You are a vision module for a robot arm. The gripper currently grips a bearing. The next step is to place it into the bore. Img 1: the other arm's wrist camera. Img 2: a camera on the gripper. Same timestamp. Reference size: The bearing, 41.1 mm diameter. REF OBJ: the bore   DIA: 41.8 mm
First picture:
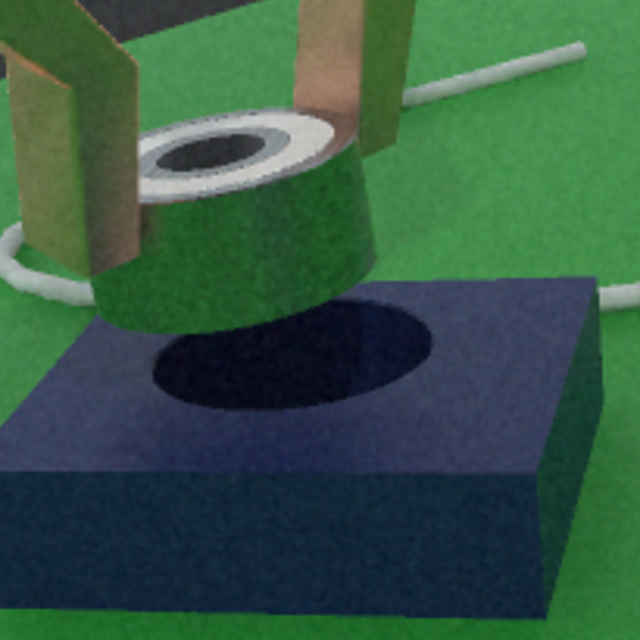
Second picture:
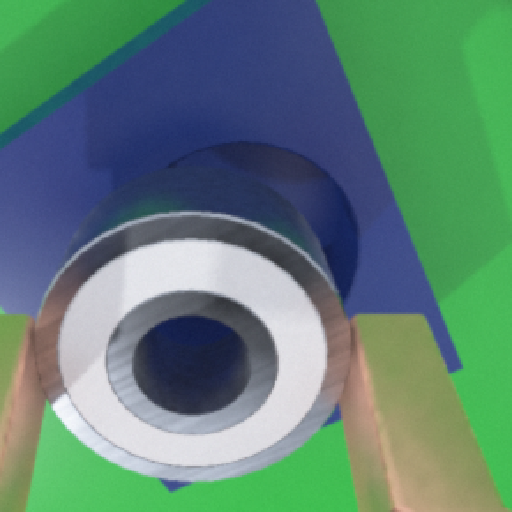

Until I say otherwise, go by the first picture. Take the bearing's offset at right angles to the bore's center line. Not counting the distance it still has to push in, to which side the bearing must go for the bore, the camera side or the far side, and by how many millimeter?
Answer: To the far side, 4.1 mm.
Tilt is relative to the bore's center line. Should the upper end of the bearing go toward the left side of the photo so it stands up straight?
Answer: No
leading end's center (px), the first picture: (236, 277)
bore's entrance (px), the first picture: (292, 350)
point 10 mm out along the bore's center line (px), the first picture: (284, 287)
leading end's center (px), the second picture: (194, 302)
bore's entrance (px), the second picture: (237, 268)
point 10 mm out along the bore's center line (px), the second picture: (242, 297)
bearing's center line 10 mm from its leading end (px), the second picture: (193, 335)
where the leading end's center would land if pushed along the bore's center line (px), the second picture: (193, 261)
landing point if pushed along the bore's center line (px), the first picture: (248, 367)
